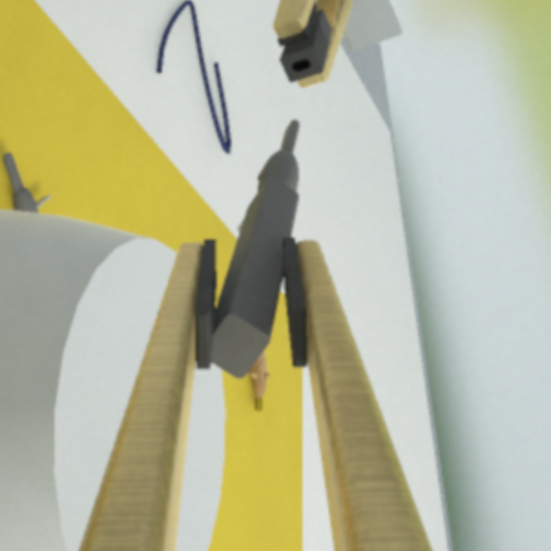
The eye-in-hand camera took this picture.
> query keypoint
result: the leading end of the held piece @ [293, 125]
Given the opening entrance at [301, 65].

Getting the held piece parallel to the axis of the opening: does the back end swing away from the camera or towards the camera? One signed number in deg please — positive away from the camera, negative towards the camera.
0
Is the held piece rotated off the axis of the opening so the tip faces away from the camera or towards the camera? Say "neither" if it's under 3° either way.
neither
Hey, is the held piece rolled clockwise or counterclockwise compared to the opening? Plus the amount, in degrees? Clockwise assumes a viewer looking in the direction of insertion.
37° counterclockwise
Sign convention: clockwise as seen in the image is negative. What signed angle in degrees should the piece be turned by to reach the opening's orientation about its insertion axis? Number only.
-37
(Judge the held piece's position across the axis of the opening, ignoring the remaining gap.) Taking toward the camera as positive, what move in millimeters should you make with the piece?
10 mm
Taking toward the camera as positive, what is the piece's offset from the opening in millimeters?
-10 mm
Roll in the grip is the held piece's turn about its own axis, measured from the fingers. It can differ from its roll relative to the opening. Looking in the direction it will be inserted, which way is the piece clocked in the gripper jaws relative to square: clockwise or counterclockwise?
Clockwise
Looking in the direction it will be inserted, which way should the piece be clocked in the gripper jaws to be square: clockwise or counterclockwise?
Counterclockwise
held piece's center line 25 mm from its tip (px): [276, 190]
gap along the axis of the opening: 11 mm
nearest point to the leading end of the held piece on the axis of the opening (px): [295, 85]
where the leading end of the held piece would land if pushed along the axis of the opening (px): [299, 103]
